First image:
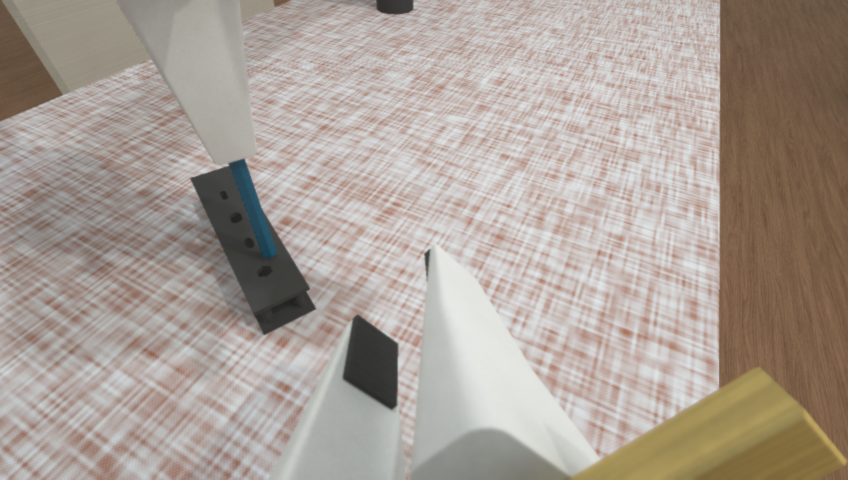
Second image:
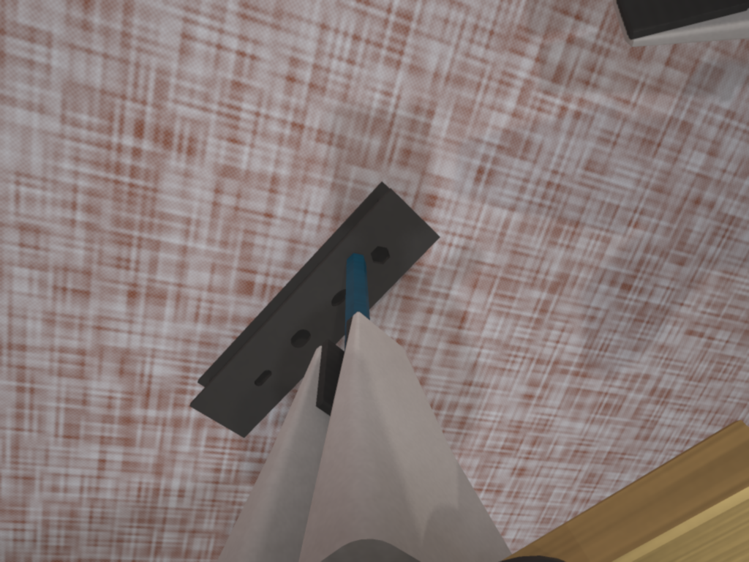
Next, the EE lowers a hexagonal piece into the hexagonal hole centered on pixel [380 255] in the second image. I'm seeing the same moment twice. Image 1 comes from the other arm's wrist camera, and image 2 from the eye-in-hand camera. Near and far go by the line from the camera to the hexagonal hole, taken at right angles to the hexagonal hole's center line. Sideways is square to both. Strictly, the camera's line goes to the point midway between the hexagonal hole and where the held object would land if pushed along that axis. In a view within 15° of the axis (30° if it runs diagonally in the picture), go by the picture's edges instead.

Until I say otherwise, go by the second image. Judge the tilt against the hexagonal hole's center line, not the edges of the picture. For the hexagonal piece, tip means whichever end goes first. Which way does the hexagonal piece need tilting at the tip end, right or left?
Left
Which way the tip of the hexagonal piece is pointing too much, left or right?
It points too much to the right.
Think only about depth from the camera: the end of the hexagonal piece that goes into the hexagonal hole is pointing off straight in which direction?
Toward the camera
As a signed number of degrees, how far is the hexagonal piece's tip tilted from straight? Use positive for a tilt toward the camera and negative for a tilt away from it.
+1.5°
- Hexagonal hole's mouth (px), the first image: (264, 271)
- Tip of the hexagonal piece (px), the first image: (270, 254)
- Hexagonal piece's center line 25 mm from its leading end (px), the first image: (255, 214)
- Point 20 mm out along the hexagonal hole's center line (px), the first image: (253, 244)
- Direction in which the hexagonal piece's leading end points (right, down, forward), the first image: [0.05, 0.79, 0.61]
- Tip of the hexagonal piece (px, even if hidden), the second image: (356, 261)
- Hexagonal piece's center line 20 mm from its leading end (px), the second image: (356, 284)
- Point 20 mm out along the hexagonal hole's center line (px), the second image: (390, 272)
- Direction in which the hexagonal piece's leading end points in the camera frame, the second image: [-0.05, -0.45, 0.89]
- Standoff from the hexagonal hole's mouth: 1.9 mm
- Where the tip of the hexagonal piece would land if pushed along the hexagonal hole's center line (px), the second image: (355, 259)
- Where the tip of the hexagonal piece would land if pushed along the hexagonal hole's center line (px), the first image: (270, 256)
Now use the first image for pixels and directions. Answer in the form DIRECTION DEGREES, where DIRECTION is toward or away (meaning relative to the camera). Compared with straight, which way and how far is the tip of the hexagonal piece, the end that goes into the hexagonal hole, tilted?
toward 9.1
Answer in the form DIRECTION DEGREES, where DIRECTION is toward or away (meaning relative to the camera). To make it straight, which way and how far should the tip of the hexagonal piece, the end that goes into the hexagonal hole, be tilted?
away 9.1
